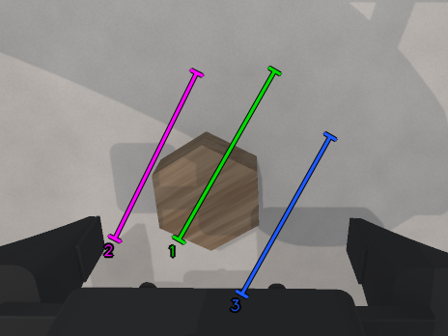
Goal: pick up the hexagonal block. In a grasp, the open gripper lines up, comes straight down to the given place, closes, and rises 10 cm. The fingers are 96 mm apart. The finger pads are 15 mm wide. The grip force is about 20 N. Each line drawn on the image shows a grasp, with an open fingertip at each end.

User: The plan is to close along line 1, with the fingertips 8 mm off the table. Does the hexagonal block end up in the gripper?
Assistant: Yes.
